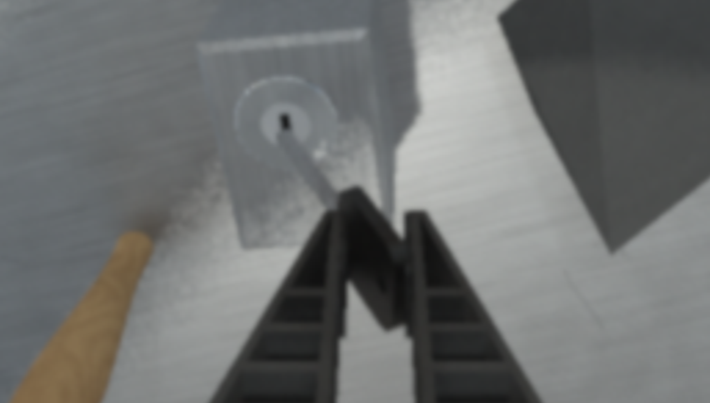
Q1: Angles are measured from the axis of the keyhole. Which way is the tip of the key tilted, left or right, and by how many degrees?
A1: Left, 32 degrees
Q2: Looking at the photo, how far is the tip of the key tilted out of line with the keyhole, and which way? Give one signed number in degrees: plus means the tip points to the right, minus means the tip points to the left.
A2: -32°
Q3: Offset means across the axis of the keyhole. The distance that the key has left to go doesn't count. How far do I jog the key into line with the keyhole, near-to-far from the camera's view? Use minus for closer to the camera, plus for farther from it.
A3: +3 mm
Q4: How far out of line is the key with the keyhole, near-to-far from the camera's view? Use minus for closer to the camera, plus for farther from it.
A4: -3 mm
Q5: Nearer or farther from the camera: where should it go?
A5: farther
